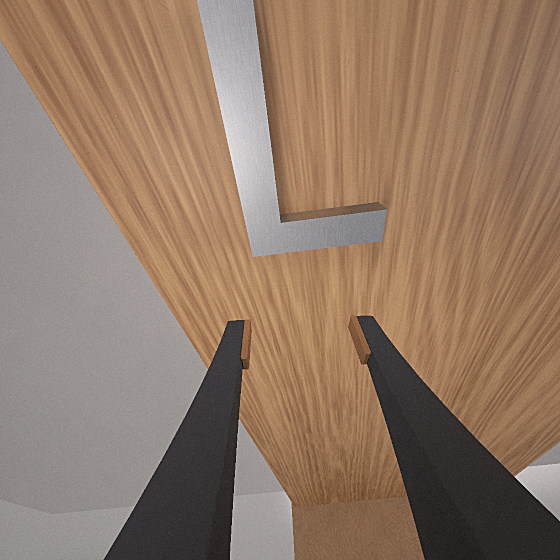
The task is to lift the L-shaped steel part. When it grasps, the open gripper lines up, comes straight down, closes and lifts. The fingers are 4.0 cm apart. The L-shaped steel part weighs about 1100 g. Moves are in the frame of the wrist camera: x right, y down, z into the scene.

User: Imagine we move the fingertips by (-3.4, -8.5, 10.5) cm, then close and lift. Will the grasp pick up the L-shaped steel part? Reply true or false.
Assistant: false

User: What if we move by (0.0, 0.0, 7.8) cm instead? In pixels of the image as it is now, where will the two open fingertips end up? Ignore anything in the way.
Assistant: (264, 304) and (318, 302)

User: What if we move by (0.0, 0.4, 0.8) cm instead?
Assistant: (253, 330) and (343, 327)

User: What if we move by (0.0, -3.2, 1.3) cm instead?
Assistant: (254, 249) and (340, 247)

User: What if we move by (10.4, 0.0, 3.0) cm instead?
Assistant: (452, 314) and (525, 311)

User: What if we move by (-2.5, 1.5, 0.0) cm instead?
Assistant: (188, 360) and (287, 356)

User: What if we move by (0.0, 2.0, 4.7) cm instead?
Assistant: (260, 343) and (326, 341)

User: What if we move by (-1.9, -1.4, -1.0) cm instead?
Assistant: (195, 291) and (303, 288)

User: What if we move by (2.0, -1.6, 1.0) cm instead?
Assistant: (298, 285) and (387, 282)
